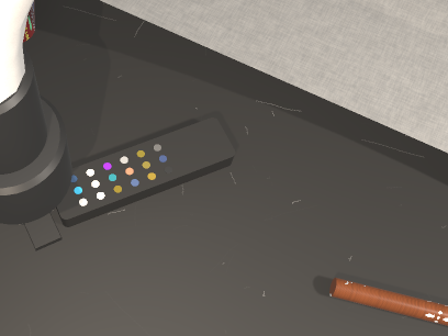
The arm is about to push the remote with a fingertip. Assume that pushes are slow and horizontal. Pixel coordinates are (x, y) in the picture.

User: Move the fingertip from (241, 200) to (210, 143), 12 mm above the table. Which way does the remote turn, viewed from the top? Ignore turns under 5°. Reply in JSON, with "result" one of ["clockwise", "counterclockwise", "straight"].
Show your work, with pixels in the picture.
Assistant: In the picture, it goes mostly up.
The center of mass is at (141, 171).
The push's line passes right of the center of mass.
Pushing up, right of the center of mass, turns it counterclockwise.
Answer: {"result": "counterclockwise"}
